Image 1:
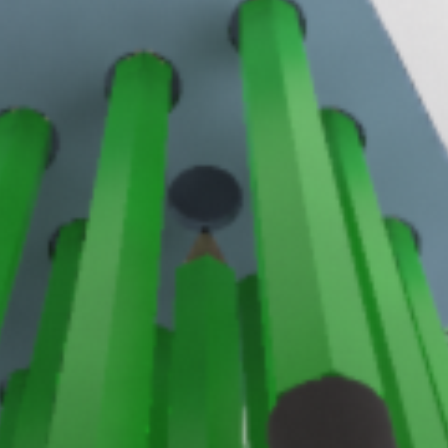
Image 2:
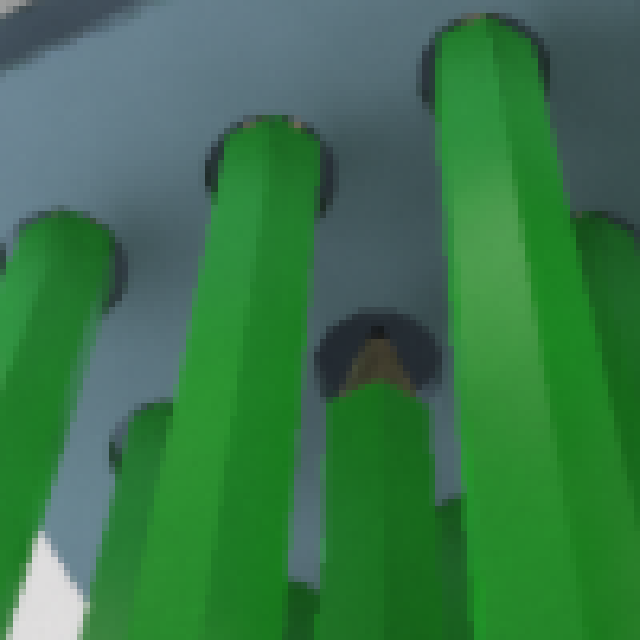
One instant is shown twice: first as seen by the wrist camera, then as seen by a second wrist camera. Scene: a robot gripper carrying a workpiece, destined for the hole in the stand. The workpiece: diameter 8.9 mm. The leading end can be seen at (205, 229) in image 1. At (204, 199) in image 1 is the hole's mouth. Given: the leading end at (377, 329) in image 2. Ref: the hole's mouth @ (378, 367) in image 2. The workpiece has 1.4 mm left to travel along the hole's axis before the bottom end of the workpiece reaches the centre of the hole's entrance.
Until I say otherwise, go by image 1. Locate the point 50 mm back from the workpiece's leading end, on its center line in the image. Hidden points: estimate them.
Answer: (204, 404)

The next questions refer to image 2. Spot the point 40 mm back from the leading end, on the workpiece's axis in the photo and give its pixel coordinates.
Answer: (378, 573)

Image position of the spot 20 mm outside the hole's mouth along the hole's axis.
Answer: (377, 472)

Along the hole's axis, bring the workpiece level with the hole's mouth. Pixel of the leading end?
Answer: (377, 323)

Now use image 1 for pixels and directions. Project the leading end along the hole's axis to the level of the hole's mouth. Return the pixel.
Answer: (205, 225)

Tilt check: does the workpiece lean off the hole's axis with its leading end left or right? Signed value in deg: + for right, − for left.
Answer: 0

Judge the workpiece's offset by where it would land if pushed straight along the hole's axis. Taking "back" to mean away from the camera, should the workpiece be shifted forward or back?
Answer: forward

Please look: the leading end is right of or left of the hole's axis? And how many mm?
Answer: 0.0 mm

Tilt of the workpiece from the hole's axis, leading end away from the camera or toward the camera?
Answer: Away

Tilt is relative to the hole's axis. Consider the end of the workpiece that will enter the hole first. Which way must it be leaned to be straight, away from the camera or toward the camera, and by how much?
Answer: Toward the camera, 2°

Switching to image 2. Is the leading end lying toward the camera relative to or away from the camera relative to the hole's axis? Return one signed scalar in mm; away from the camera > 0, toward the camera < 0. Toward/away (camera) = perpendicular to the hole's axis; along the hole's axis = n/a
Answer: -4.2

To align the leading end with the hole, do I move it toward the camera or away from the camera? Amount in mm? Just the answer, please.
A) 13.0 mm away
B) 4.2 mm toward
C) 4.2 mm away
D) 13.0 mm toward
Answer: C
